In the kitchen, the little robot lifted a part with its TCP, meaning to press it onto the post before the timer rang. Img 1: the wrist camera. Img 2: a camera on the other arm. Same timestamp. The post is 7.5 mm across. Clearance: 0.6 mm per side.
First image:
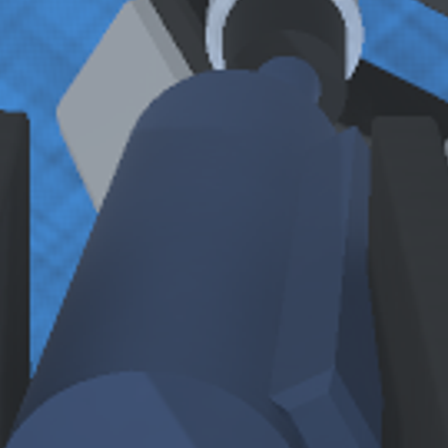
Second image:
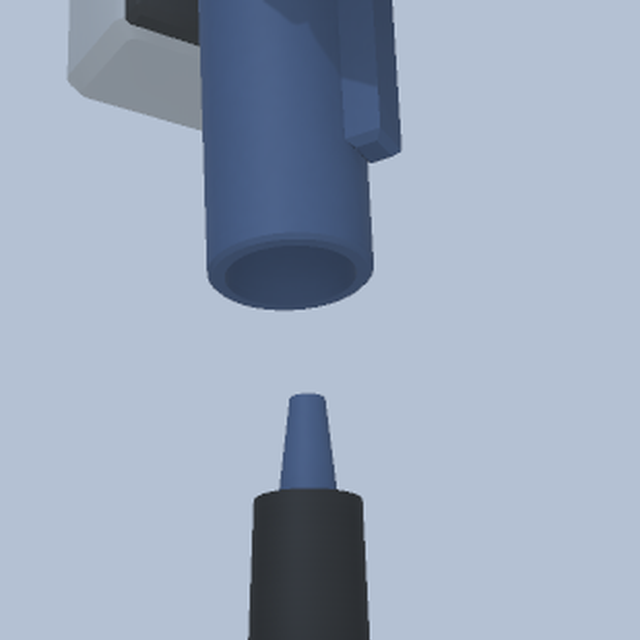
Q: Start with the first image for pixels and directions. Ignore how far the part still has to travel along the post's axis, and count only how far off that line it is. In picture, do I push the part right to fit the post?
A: Yes
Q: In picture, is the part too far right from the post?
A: No
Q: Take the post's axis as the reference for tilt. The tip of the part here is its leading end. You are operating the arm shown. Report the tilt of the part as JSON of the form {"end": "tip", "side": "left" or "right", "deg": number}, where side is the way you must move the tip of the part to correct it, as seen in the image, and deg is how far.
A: {"end": "tip", "side": "left", "deg": 4}
